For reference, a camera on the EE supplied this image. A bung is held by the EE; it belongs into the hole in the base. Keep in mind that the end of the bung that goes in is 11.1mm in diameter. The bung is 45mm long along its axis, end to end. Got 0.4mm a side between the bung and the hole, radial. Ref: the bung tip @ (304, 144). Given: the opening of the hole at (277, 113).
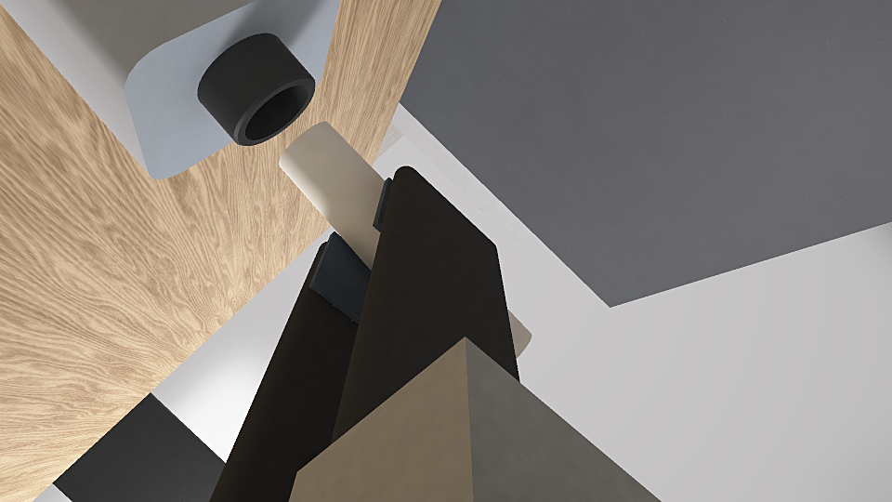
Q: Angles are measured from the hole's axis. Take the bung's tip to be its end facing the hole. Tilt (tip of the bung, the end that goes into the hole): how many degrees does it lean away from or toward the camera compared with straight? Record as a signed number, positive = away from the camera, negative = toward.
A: -1.7°
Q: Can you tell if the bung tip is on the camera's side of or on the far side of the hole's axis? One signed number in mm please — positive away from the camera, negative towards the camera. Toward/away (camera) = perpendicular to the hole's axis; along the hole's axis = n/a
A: -1
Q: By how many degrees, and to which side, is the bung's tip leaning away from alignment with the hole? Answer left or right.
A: 1.6 degrees, left
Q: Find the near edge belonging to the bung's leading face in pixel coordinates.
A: (297, 137)
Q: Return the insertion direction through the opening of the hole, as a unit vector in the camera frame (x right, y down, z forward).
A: [-0.66, -0.75, 0.02]
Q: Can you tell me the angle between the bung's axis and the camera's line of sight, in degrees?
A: 74.1°
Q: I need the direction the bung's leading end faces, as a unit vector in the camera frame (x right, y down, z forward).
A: [-0.68, -0.73, -0.02]
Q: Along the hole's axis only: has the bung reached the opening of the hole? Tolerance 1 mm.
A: No
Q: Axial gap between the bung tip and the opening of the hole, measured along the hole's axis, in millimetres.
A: 6 mm
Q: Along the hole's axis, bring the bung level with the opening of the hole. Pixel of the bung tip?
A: (276, 112)
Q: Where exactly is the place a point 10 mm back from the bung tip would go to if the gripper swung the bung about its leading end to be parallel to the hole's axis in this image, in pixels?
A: (347, 194)
